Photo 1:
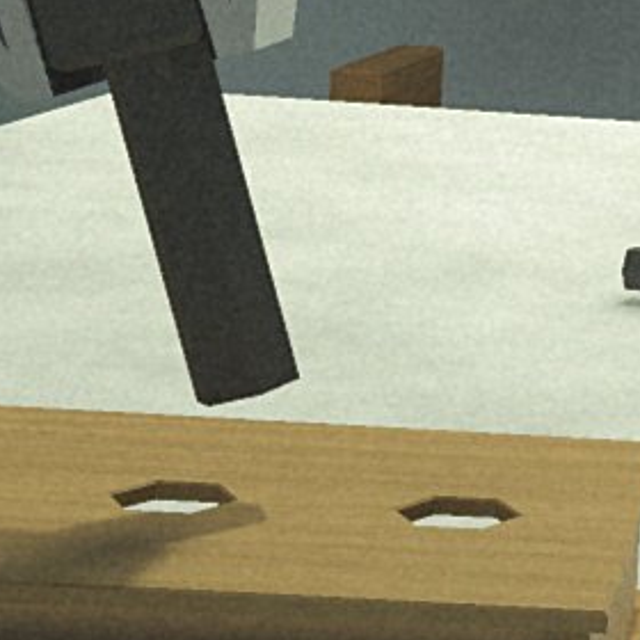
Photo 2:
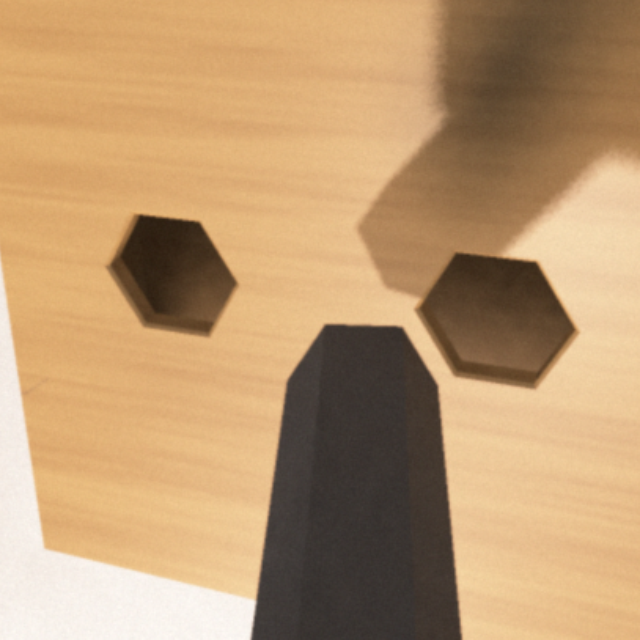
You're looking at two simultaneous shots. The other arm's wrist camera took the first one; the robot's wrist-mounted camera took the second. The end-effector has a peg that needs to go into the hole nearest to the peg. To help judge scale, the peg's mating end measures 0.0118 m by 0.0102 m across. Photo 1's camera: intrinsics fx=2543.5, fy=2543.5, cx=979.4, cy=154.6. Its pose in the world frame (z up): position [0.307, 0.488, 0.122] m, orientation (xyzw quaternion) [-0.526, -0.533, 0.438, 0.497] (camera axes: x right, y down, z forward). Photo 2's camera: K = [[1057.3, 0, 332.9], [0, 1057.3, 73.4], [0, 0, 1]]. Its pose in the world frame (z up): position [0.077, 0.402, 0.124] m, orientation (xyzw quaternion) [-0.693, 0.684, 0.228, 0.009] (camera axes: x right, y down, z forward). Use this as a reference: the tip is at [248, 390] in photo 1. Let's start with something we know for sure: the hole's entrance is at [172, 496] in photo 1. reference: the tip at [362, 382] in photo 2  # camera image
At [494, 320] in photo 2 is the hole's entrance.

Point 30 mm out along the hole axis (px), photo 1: [180, 228]
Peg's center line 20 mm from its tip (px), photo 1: [200, 215]
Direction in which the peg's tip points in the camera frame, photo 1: [0.22, 0.96, 0.14]
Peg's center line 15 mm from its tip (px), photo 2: [359, 517]
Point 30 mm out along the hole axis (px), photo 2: [400, 571]
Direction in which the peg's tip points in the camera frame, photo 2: [0.04, -0.30, 0.95]
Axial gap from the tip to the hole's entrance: 12.5 mm
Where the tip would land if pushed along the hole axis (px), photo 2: [405, 303]
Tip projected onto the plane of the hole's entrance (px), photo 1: [244, 501]
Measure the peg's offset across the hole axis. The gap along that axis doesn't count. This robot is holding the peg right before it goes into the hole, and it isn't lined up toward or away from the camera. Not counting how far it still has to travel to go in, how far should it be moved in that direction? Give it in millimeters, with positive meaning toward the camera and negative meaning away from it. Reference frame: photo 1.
-2.3 mm
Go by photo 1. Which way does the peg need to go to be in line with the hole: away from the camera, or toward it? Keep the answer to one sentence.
It needs to go away from the camera.
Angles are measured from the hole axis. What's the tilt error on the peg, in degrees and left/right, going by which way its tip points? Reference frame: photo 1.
16° right
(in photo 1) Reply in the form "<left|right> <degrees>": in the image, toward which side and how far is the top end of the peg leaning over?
left 16
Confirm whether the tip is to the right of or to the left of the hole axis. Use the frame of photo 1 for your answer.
Right
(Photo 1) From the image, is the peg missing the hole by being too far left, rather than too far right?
No
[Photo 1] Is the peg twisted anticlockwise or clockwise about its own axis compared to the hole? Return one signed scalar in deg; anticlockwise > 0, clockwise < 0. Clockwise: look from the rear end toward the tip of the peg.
-3
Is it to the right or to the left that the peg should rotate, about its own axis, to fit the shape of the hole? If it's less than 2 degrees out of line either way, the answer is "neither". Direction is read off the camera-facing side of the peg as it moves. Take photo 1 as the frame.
Right
